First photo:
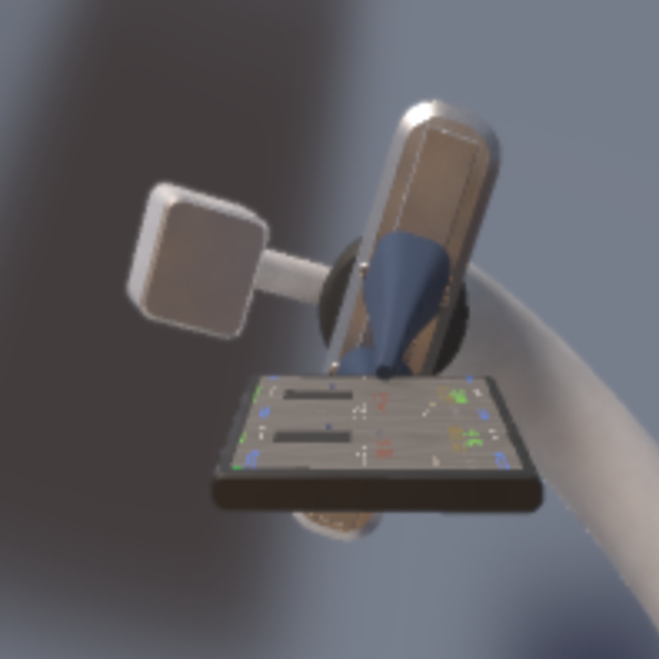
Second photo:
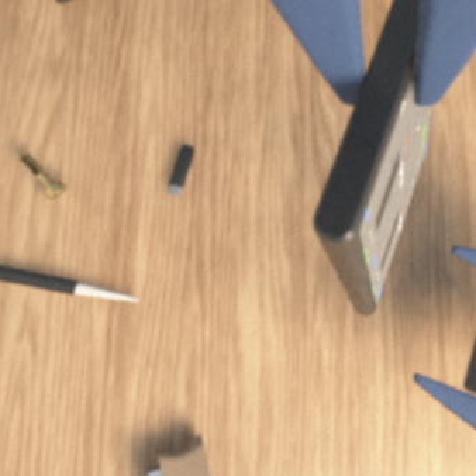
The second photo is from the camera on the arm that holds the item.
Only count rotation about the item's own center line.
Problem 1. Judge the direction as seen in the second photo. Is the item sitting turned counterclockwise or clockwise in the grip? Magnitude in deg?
Clockwise, 18°
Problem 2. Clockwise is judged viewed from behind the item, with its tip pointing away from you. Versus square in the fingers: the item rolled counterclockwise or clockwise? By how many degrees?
Clockwise, 18°
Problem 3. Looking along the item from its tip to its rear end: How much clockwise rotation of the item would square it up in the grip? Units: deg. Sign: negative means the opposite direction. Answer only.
18
